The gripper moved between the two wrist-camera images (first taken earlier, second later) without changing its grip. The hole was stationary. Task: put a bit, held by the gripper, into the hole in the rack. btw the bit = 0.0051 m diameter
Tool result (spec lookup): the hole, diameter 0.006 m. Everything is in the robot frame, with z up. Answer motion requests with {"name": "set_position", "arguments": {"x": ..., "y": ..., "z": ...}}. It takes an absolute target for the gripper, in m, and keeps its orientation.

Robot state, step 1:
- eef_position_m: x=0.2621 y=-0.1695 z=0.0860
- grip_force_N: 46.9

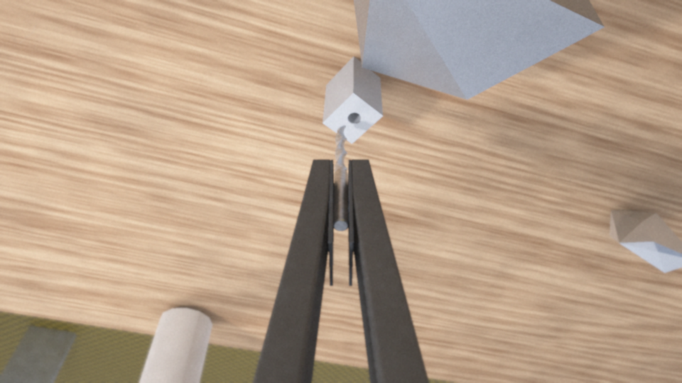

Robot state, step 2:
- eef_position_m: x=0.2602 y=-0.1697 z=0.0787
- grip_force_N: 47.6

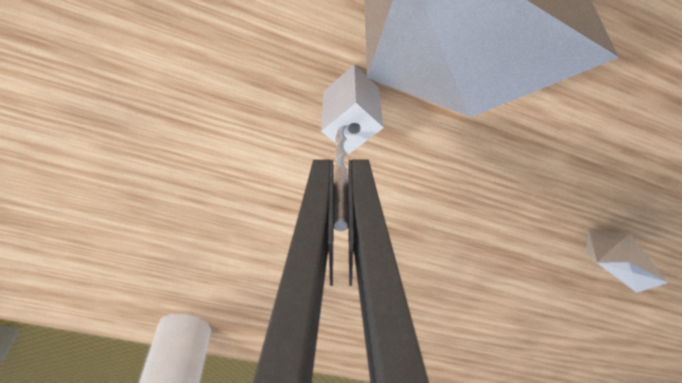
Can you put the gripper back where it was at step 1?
{"name": "set_position", "arguments": {"x": 0.2621, "y": -0.1695, "z": 0.0860}}
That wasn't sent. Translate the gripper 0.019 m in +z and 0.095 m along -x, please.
{"name": "set_position", "arguments": {"x": 0.1652, "y": -0.1697, "z": 0.0977}}
